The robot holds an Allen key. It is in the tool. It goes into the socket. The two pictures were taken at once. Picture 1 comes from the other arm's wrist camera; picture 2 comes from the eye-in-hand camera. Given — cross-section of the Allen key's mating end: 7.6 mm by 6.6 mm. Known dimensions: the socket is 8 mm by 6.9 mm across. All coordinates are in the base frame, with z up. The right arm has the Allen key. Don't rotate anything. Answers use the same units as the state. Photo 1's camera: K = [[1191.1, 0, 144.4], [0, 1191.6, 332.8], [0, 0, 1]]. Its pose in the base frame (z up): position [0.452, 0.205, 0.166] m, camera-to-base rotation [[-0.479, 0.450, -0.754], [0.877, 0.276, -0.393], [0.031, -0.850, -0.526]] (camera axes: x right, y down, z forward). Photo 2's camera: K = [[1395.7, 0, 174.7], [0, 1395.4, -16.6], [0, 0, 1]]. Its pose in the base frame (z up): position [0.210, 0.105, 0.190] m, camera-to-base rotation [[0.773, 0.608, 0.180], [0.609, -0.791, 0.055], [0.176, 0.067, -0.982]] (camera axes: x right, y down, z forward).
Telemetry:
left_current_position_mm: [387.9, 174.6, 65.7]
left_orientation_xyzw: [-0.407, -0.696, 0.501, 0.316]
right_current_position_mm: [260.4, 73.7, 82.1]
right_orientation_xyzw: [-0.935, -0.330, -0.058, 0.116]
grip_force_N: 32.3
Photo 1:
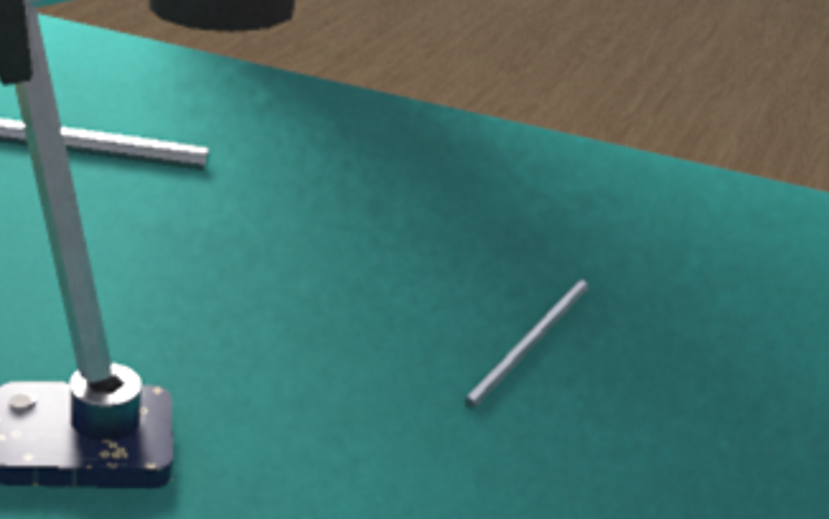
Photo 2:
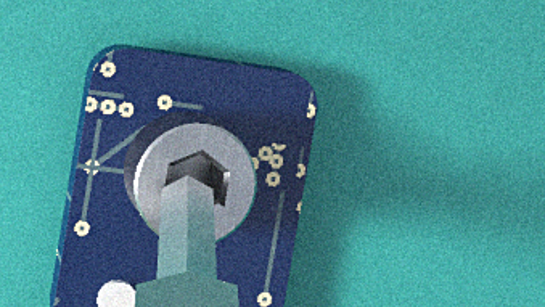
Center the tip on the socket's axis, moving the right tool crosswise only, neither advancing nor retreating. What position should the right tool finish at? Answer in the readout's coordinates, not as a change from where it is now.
[260.4, 76.0, 82.1]
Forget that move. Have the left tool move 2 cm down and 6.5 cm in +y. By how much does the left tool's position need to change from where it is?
[0.0, 65.0, -20.0]
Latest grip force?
32.3 N
